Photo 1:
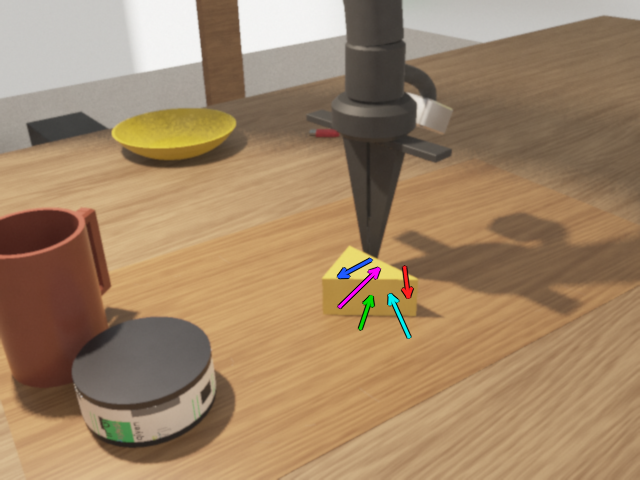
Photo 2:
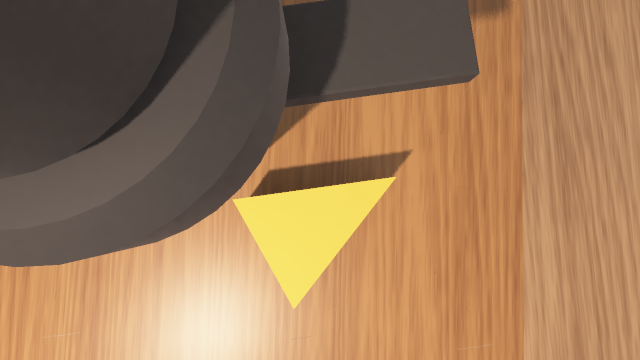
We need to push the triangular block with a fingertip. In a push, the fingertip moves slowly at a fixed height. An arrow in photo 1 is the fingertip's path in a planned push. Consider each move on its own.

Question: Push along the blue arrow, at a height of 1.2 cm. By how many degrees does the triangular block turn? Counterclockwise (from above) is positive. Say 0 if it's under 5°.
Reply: 25

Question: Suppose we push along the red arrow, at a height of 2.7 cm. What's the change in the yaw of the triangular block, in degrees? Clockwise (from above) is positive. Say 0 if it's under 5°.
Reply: 22

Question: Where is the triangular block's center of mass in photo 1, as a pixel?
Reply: (362, 285)
